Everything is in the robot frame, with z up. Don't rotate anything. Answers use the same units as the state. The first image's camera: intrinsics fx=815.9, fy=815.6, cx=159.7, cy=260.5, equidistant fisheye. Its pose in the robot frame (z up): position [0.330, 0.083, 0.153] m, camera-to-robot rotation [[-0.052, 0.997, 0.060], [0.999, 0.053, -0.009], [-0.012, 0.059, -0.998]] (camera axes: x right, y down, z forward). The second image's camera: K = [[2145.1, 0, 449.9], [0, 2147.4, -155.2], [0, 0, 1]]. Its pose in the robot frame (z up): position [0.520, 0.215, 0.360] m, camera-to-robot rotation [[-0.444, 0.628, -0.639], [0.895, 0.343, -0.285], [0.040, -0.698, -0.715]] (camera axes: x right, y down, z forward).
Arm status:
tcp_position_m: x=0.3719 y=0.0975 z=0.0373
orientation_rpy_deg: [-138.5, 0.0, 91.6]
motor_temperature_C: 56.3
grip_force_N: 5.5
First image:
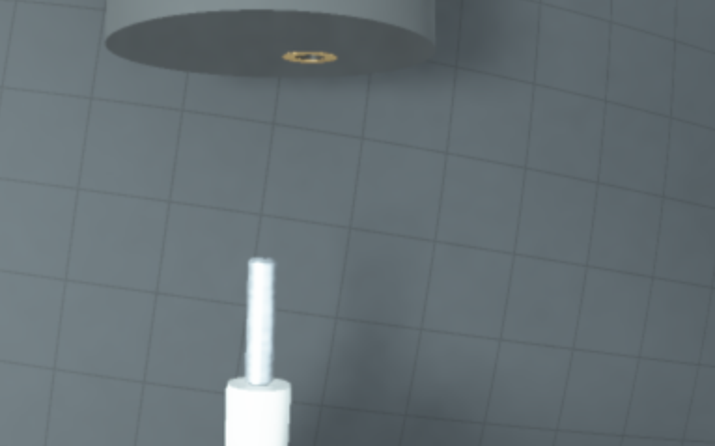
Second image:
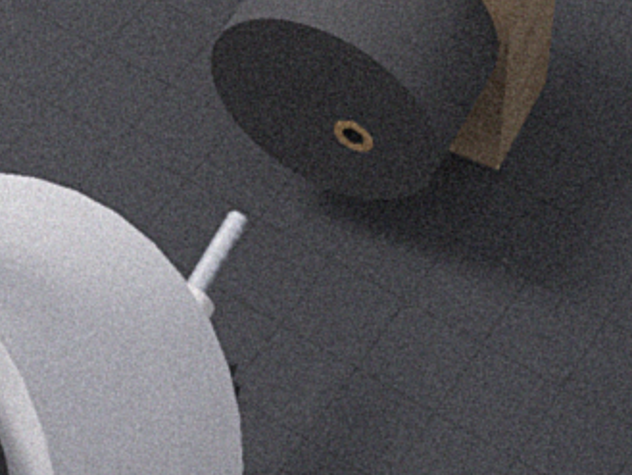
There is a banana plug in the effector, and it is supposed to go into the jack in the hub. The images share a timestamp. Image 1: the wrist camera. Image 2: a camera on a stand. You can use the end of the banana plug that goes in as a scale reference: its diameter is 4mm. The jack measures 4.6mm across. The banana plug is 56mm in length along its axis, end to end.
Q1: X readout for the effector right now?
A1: 0.3719 m

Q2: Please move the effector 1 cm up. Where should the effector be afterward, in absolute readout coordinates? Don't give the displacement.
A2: x=0.3719 y=0.0975 z=0.0473

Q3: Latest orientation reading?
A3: [-138.5, 0.0, 91.6]
